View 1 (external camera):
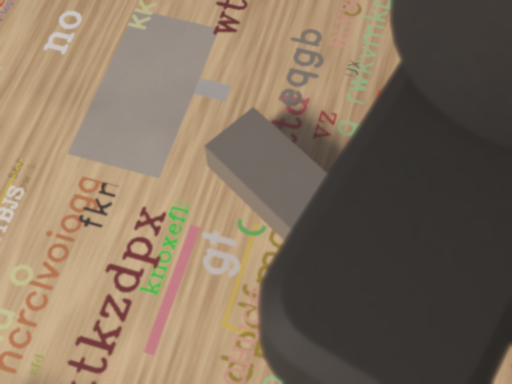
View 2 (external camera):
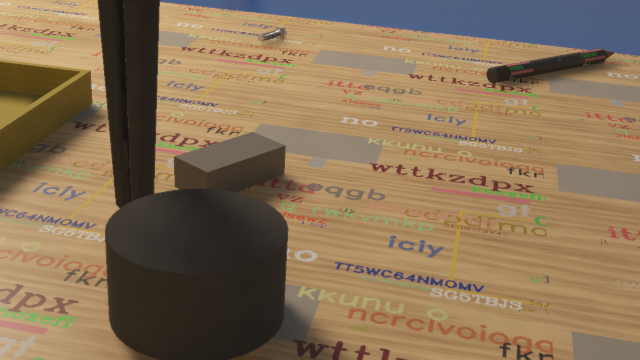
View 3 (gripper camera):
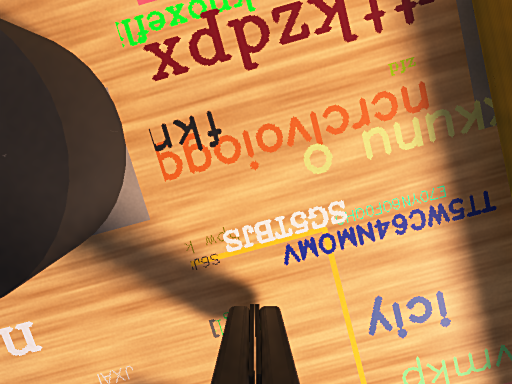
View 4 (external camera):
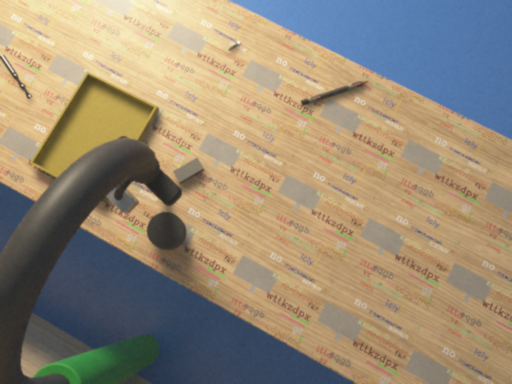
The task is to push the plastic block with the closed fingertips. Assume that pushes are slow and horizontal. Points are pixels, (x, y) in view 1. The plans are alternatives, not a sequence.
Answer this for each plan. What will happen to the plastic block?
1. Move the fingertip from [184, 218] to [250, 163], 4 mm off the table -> It slides, and turns clockwise by about 35° (seen from above).
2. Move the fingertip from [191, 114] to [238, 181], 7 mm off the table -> It slides, and turns counterclockwise by about 20° (seen from above).
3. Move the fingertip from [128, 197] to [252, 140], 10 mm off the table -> It slides, and turns clockwise by about 40° (seen from above).
